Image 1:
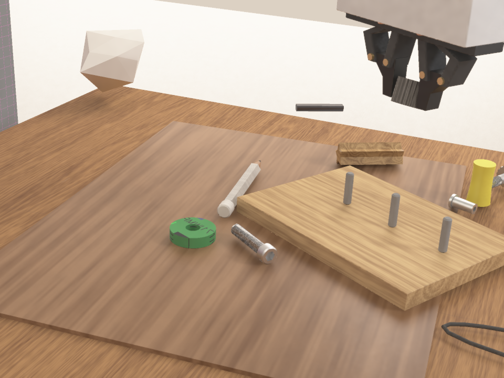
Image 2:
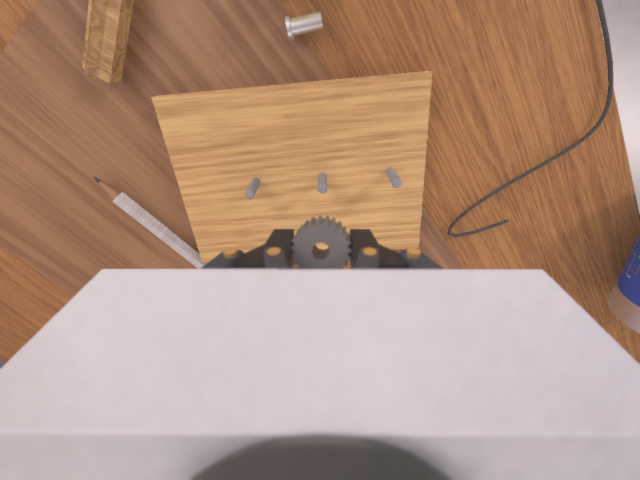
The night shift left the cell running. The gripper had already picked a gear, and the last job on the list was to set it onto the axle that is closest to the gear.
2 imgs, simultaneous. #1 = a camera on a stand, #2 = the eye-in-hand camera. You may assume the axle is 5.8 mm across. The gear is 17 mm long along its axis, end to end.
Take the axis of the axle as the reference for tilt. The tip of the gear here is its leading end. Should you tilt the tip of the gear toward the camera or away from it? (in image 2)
toward
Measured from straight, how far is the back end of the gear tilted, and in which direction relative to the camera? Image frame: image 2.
17°, toward the camera
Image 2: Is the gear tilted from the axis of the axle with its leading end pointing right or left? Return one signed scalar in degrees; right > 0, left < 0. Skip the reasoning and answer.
3
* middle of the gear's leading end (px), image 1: (408, 105)
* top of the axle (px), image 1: (396, 194)
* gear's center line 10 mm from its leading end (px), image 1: (412, 90)
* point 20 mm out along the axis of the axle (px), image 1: (399, 166)
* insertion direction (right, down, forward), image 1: [-0.05, 0.91, 0.40]
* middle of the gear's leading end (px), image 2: (322, 241)
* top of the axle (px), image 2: (322, 189)
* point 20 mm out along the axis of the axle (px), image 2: (322, 202)
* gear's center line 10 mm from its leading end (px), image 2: (321, 247)
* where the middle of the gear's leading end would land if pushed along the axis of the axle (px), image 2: (322, 189)
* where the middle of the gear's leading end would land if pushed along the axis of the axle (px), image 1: (396, 194)
